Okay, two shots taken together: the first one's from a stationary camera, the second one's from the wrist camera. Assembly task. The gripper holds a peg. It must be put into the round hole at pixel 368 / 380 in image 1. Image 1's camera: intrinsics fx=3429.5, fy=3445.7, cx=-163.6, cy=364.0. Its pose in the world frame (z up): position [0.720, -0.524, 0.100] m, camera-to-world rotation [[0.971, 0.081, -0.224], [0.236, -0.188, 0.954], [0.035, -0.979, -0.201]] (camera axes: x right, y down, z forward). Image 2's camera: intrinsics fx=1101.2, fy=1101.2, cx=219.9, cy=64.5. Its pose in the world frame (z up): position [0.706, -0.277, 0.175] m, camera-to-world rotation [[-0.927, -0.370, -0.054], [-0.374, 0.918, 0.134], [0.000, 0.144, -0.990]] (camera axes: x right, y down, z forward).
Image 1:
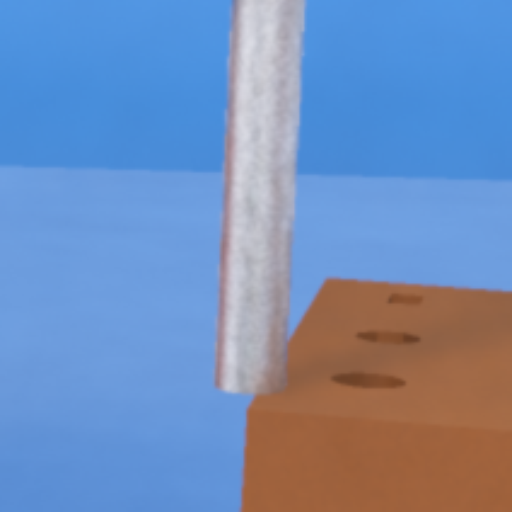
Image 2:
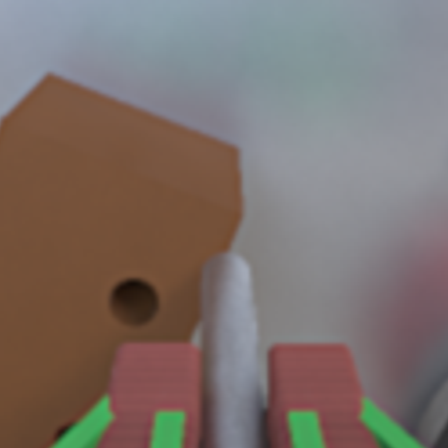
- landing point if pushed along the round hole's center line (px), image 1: (249, 388)
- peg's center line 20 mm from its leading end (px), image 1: (260, 156)
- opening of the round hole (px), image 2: (133, 302)
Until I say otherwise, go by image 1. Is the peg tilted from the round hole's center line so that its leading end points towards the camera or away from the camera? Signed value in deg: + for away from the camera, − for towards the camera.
1
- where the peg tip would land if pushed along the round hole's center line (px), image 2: (225, 275)
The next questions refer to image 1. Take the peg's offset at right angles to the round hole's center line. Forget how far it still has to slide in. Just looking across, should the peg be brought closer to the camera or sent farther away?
farther away
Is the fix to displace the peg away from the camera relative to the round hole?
Yes
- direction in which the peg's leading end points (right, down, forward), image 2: [-0.01, -0.14, 0.99]
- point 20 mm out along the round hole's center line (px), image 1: (383, 154)
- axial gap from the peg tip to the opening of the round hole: 0.0002 m
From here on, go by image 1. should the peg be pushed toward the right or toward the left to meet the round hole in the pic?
toward the right
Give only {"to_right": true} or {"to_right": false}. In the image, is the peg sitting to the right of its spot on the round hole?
{"to_right": false}
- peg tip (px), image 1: (249, 386)
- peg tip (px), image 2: (225, 276)
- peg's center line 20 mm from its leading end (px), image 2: (229, 335)
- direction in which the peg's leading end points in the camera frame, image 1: [-0.02, 0.98, 0.21]
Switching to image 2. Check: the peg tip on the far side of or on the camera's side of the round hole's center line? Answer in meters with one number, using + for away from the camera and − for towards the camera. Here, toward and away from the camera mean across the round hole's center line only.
-0.0048
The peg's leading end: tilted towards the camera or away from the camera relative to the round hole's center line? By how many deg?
0°
